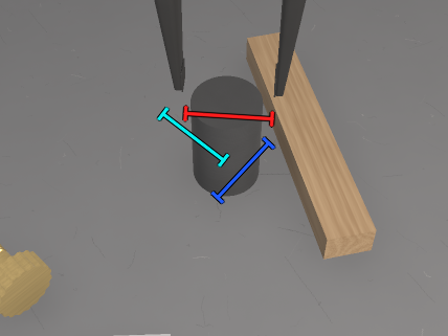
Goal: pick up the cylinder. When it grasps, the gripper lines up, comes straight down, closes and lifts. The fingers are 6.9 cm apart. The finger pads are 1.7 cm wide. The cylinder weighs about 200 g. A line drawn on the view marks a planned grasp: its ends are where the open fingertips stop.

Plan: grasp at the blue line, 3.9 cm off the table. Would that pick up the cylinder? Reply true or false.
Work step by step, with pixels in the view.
Open fingertips: (217, 197) and (268, 143)
Way in: a finger hits the cylinder at (262, 100).
Answer: false
